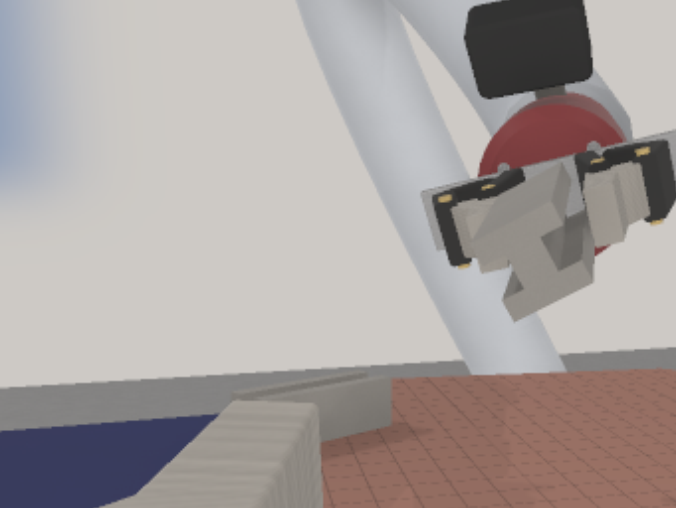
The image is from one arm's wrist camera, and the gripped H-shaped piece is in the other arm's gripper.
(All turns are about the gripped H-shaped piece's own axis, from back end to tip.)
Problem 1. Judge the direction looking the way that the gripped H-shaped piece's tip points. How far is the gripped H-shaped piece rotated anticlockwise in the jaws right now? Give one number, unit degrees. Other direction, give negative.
-14
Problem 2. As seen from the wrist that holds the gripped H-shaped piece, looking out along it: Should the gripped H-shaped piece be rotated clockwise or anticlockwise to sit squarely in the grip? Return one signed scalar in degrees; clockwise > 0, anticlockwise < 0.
-14
